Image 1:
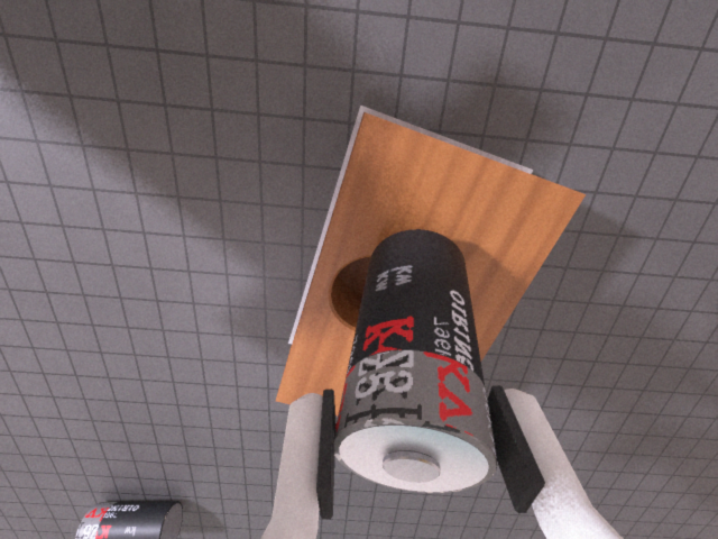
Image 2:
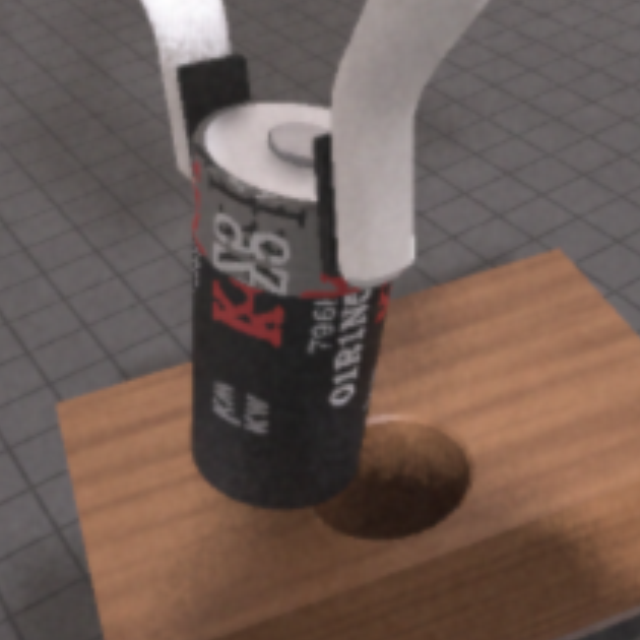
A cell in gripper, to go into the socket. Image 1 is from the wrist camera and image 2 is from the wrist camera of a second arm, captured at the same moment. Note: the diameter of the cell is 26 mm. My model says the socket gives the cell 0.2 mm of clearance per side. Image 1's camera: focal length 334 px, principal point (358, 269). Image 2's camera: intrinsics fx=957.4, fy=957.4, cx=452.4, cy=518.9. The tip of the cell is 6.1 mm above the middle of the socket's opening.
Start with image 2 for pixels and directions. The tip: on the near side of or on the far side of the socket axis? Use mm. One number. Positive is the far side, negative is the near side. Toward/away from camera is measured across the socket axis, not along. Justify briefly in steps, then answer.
Image 2: tip at (276, 451), socket at (387, 473)
Image 1: tip at (416, 268), socket at (373, 297)
Let g be the gap along the axis, d the offset away from image 2's camera, and s the offset to the right in image 2
s ≈ -16.2 mm
In image 2 it looks 6.5 mm out along the axis: 0.7 g + 0.71 d + 0.05 s = 6.5
In image 1 it looks 12.3 mm across the axis (right is positive): 0.85 d - 0.53 s = 12.3
Solving: g = 6.0 mm, d = 4.4 mm
Final answer: +4.4
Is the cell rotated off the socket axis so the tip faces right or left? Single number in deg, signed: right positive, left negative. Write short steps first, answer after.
Tip at (276, 451)
50 mm back along its center line: (305, 149)
If it were straight, that would be at (187, 150)
The difference has a component of 115.7 px right
At about 8.5 px/mm, that's 115.7 / 8.5 = 13.6 mm
Its tail end leans asin(13.6 / 50) = 16° that way, so its tip points left
Final answer: -16
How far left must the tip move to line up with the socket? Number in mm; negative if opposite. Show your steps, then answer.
Tip at (276, 451), socket at (387, 473)
Gap along the axis ≈ 6.1 mm
Pushed straight in, it lands at (284, 477)
Its miss has a component of 101.0 px left
Scale that way ≈ 6.24 px/mm
Offset = 101.0 / 6.24 = 16.2 mm
Final answer: -16.2
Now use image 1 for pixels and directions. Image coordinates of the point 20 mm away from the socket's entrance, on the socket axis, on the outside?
(376, 336)
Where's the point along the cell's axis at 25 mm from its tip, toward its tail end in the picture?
(414, 340)
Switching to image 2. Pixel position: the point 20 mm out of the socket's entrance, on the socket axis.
(370, 378)
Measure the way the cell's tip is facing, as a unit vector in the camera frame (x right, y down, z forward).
[-0.20, 0.67, 0.71]
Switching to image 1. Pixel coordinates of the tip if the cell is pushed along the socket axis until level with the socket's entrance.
(413, 260)
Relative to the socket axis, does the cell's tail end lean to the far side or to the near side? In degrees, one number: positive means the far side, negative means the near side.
+11
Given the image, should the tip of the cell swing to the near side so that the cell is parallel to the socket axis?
no
